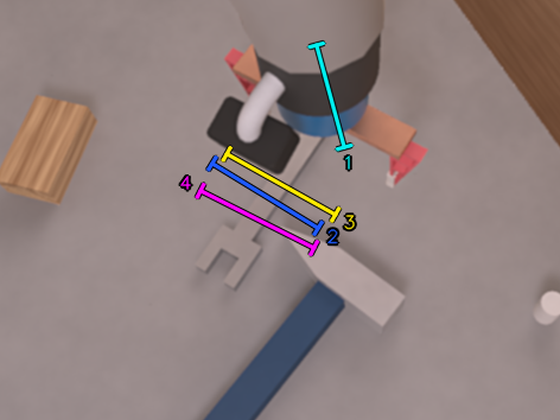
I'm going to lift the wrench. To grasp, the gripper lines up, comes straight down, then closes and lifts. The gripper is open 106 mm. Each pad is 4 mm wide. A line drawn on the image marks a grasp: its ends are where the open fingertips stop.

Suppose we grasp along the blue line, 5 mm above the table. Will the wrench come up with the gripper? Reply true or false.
true
